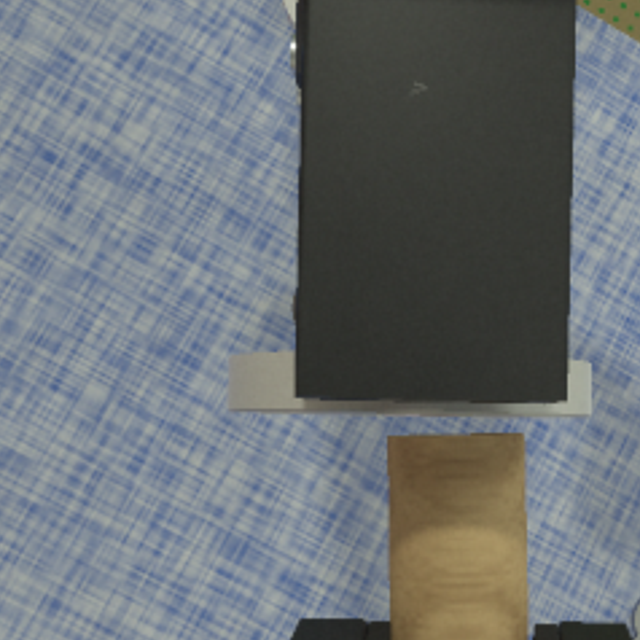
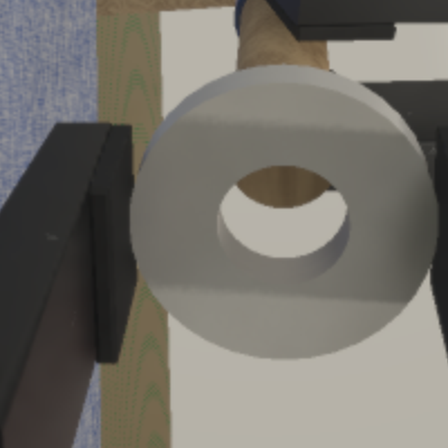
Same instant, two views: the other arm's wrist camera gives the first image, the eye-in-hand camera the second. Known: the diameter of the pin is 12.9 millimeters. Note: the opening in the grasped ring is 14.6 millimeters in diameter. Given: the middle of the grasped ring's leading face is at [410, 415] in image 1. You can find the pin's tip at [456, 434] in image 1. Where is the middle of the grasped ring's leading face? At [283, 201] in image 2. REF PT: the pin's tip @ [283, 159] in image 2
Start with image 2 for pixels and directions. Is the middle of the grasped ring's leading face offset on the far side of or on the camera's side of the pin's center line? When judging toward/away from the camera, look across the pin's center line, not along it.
Far side

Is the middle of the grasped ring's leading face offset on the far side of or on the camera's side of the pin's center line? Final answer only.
Far side

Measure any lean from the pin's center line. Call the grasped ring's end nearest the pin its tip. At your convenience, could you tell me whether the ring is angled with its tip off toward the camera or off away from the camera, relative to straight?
Away
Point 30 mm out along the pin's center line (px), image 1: [451, 120]
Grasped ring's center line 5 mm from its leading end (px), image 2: [283, 226]
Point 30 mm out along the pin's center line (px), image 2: [284, 344]
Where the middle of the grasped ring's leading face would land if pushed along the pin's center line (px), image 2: [283, 192]
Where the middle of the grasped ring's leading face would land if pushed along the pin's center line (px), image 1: [410, 435]
